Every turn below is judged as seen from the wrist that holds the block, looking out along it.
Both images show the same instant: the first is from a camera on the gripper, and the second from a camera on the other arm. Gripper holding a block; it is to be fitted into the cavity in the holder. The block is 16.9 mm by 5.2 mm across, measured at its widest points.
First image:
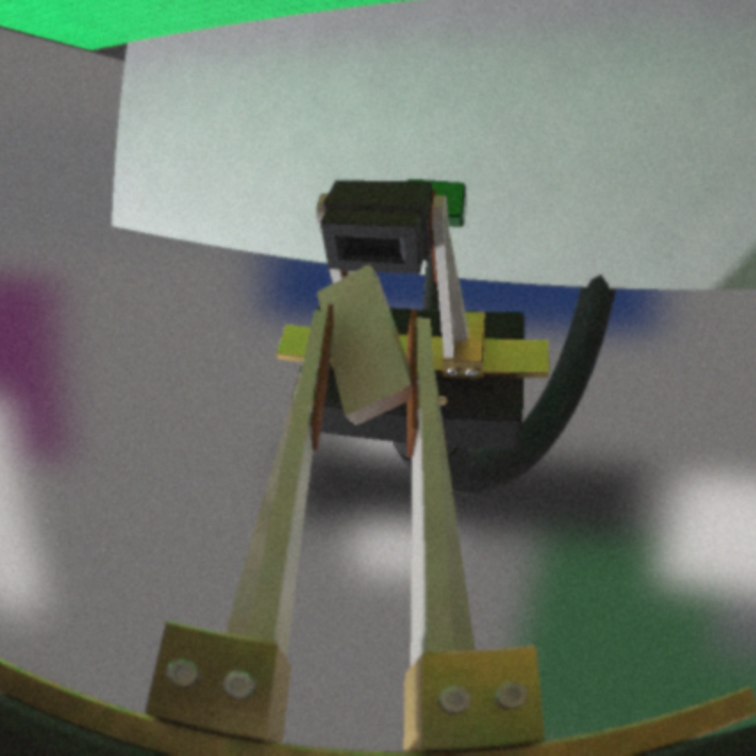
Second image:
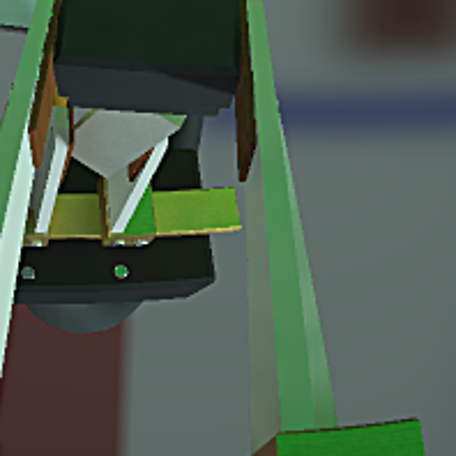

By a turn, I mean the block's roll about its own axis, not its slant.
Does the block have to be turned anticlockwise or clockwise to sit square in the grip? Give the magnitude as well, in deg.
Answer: 30.8° clockwise
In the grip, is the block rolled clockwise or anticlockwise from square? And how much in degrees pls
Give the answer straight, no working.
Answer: 30.8° anticlockwise
